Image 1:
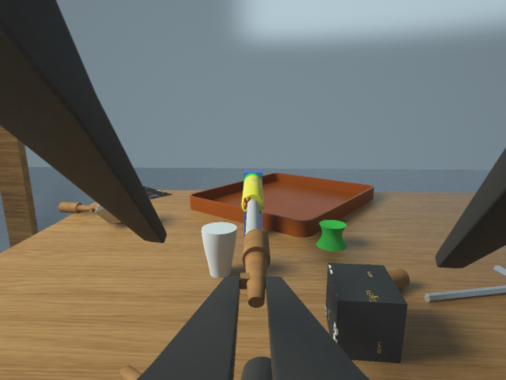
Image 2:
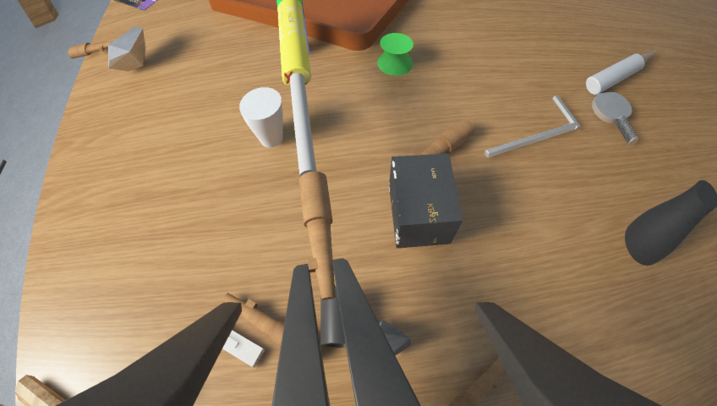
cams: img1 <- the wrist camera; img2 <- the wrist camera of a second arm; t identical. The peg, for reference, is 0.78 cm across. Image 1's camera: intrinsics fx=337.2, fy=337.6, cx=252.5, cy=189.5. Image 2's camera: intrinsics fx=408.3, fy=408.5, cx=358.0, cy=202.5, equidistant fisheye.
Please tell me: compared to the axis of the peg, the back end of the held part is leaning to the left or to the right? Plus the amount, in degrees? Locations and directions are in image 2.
1° left
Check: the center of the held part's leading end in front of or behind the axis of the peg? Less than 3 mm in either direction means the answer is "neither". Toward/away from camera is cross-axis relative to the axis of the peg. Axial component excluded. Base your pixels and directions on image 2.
neither
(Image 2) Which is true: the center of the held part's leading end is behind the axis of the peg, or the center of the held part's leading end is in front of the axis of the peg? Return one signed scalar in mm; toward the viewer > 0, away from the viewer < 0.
0
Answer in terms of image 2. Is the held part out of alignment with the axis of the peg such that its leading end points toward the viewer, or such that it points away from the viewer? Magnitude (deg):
1° toward
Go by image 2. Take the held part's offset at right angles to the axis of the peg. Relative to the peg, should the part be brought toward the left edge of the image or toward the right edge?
It should be brought toward the left edge.
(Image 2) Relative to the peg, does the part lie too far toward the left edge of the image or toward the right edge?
It lies too far toward the right edge.
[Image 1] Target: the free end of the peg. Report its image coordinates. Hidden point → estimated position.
(252, 238)
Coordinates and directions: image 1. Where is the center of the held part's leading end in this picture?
(256, 240)
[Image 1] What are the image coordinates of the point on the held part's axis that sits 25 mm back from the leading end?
(256, 263)
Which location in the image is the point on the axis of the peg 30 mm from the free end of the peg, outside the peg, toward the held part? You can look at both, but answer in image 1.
(252, 265)
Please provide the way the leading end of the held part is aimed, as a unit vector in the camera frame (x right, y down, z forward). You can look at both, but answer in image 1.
[0.01, -0.25, 0.97]
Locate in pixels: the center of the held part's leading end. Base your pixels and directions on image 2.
(312, 178)
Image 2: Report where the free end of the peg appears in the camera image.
(308, 174)
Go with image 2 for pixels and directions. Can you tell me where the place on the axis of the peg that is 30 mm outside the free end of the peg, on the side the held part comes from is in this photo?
(316, 236)
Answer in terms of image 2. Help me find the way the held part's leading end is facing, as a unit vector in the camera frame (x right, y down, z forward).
[-0.16, -0.89, 0.44]
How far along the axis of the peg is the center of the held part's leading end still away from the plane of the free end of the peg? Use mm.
2 mm
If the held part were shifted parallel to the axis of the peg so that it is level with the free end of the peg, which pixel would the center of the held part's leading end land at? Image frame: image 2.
(312, 174)
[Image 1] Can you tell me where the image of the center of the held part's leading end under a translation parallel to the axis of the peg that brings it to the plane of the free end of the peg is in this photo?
(256, 238)
